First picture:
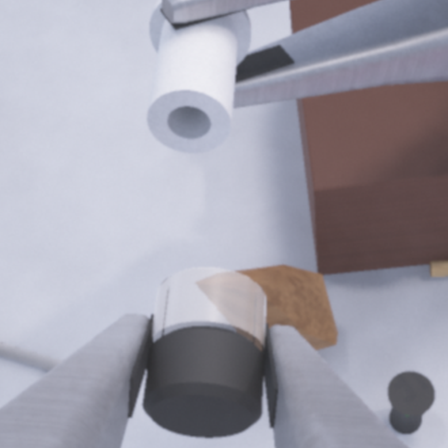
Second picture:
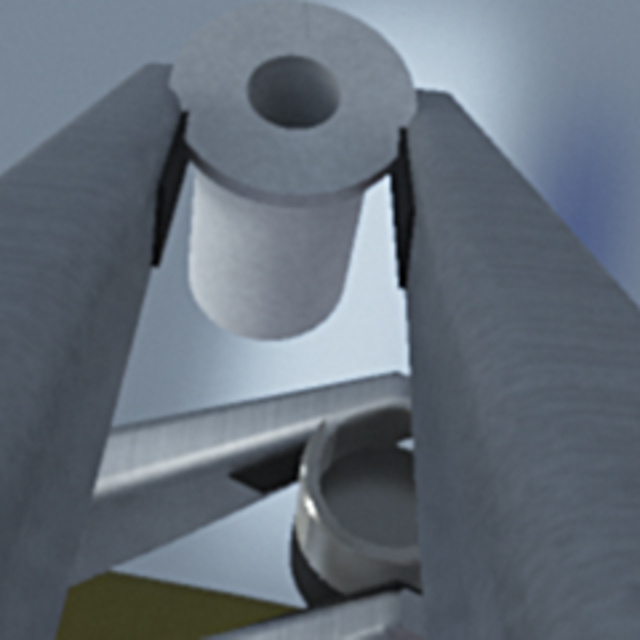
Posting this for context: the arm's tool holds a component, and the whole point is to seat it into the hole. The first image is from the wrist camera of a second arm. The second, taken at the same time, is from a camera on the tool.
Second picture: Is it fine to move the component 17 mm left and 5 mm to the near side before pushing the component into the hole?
No. That move goes the wrong way. Shift the component 17 mm right and 5 mm to the near side. Then guide it straight in.
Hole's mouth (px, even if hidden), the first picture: [211, 297]
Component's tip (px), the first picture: [189, 122]
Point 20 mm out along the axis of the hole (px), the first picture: [218, 214]
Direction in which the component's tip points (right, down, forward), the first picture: [-0.04, 0.80, -0.59]
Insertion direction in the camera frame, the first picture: [-0.04, 0.82, -0.57]
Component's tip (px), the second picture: [268, 271]
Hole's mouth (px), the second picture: [391, 474]
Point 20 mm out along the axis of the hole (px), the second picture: [414, 389]
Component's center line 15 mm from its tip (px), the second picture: [280, 185]
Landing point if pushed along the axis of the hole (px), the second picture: [254, 404]
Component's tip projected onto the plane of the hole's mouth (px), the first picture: [174, 242]
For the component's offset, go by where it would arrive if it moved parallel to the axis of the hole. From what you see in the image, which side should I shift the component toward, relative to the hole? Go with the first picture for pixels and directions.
The right
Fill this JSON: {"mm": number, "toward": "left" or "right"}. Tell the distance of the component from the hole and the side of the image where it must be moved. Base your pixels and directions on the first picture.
{"mm": 8, "toward": "right"}
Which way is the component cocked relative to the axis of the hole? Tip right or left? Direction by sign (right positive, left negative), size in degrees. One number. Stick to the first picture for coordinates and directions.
0
